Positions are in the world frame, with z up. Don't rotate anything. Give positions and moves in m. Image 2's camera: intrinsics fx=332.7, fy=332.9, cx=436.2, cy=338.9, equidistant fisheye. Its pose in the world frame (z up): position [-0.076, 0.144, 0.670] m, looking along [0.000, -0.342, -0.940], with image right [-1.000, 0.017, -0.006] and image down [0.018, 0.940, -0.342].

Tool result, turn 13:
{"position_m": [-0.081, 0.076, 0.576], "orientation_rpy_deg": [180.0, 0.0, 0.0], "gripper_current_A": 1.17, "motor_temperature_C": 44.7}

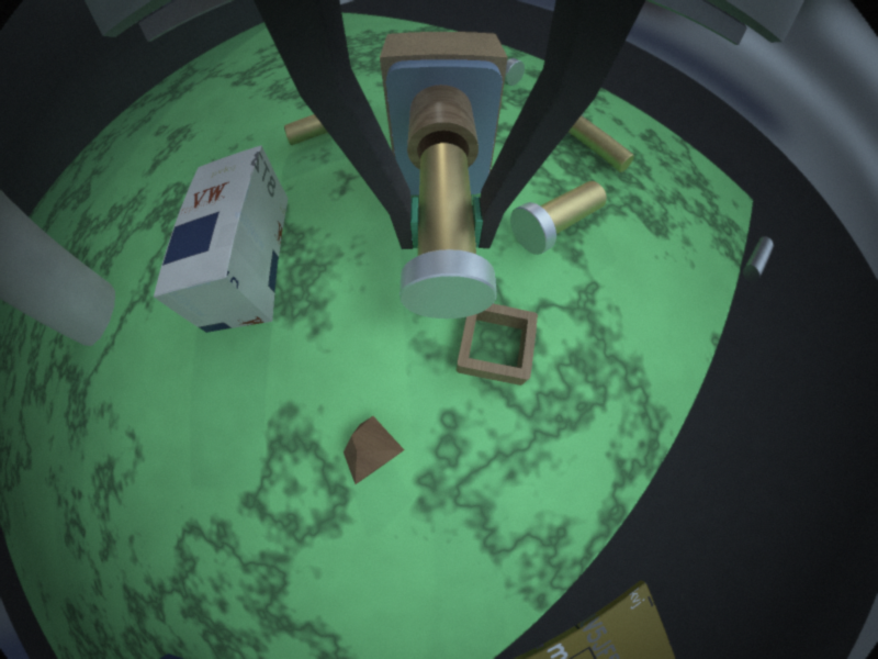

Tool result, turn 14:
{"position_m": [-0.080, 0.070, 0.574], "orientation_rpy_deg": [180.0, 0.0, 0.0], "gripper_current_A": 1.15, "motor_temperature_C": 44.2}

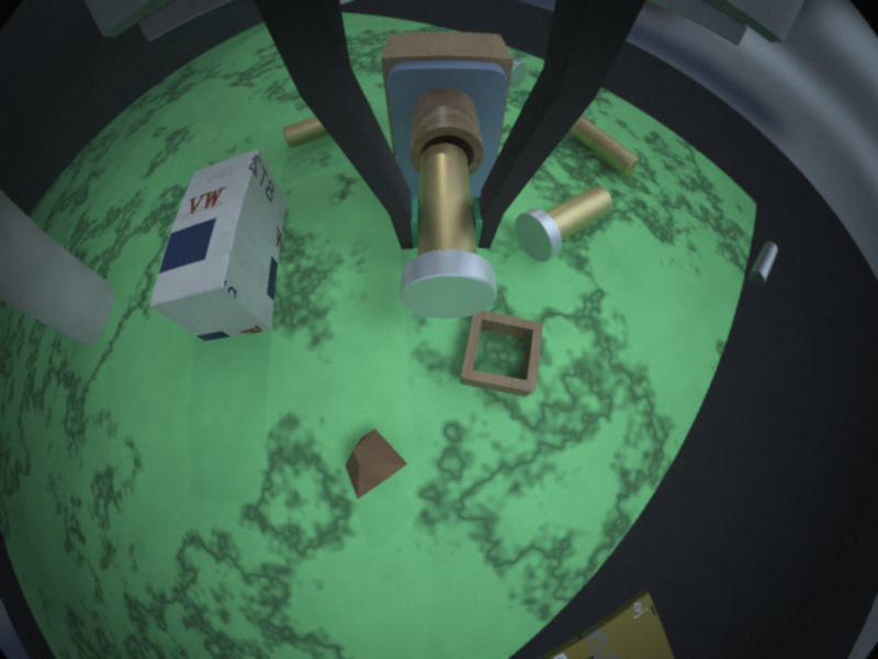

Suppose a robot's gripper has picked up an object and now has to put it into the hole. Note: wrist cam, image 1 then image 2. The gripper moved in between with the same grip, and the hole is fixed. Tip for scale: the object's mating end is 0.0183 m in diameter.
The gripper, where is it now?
[-0.080, 0.070, 0.574]

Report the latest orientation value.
[180.0, 0.0, 0.0]
